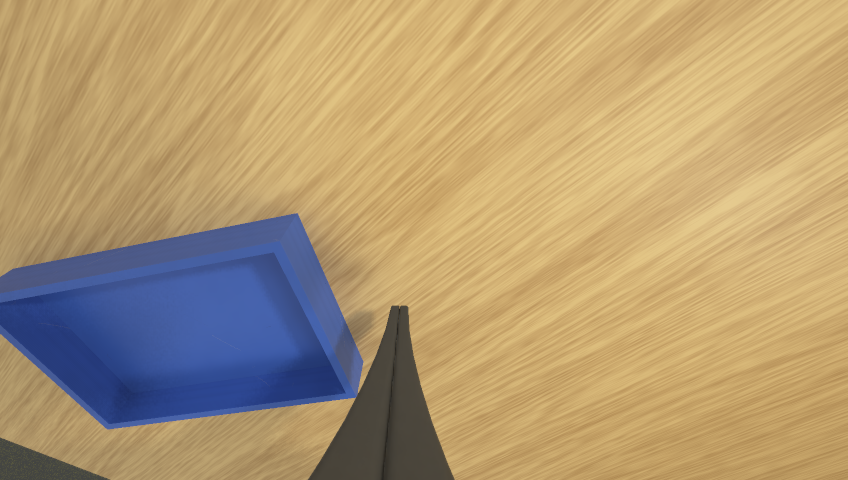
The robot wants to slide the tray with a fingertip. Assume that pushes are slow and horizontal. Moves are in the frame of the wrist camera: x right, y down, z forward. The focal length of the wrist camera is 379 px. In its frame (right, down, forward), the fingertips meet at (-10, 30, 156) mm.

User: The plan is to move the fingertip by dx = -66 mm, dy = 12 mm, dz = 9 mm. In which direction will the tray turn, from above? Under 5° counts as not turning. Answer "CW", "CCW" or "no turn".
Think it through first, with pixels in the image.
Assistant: The push goes from (400, 313) to (247, 337).
In the image, it goes mostly left.
The center of mass is at (195, 328). Projected to the push's height, it's at (182, 345).
The push's line passes through the center of mass.
Pushing left, through the center of mass, slides it with almost no turn.
Answer: no turn

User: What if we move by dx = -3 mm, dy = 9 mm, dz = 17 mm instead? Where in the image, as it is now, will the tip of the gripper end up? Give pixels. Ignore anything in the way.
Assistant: (395, 325)
